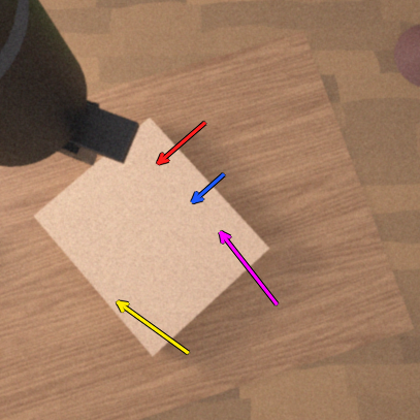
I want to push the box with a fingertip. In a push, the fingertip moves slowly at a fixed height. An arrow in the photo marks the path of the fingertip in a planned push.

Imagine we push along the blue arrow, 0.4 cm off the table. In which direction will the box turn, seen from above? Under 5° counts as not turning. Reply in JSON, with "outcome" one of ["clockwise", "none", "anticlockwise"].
{"outcome": "none"}
